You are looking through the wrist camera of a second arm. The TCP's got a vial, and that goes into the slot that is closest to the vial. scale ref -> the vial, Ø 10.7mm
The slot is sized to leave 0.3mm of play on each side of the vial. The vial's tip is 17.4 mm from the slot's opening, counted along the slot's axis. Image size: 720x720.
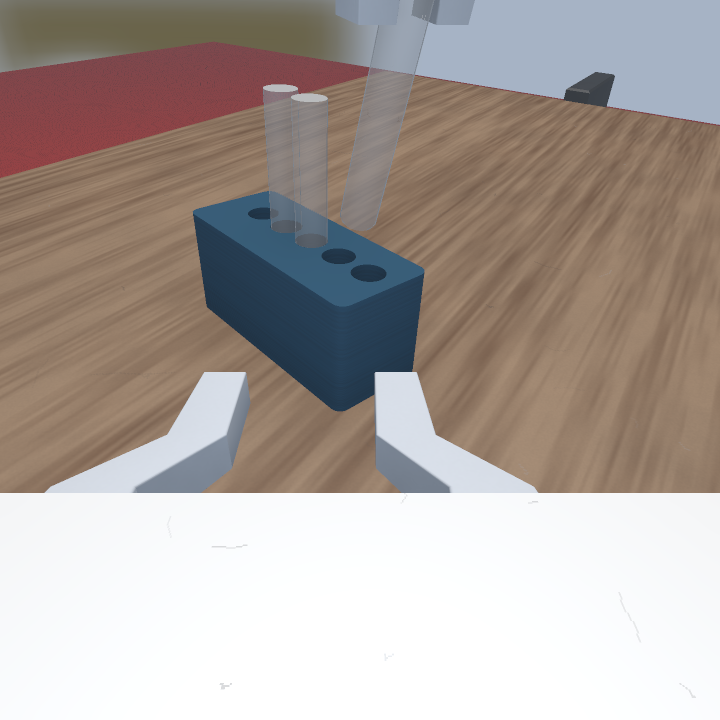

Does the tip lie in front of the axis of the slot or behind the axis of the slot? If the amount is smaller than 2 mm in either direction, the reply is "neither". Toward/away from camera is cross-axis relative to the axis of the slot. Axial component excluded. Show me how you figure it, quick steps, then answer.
Tip at (357, 220), slot at (368, 273)
Gap along the axis ≈ 17.4 mm
Pushed straight in, it lands at (355, 274)
Its miss has a component of 1.7 px toward the viewer
Scale that way ≈ 1.56 px/mm
Offset = 1.7 / 1.56 = 1.1 mm
Answer: neither
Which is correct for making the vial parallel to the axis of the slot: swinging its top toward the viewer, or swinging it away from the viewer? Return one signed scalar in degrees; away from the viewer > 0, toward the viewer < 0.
11
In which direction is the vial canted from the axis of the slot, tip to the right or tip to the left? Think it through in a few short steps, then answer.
Tip at (357, 220)
50 mm back along its center line: (400, 34)
If it were straight, that would be at (365, 19)
The difference has a component of 35.7 px to the right
At about 4.37 px/mm, that's 35.7 / 4.37 = 8.2 mm
Its top leans asin(8.2 / 50) = 9° that way, so its tip points to the left
Answer: left
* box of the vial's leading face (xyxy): [341, 210, 373, 230]
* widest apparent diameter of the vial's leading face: 33 px
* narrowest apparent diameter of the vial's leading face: 19 px
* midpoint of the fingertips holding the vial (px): (404, 19)
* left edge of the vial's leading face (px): (341, 217)
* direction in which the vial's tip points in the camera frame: [-0.20, 0.65, 0.74]
